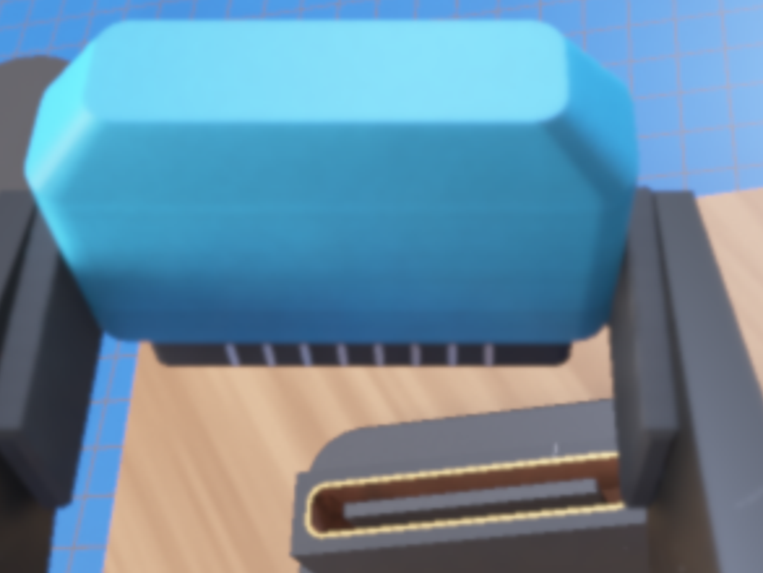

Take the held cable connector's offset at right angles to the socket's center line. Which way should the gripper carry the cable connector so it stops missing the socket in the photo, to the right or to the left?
It should carry it to the left.
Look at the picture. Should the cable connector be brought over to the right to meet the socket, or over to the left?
left
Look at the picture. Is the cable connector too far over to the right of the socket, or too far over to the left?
right
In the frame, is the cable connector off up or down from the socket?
up
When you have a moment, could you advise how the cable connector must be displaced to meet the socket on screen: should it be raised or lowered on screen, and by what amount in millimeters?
Lowered, 1 mm
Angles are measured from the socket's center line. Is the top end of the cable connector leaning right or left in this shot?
Right.
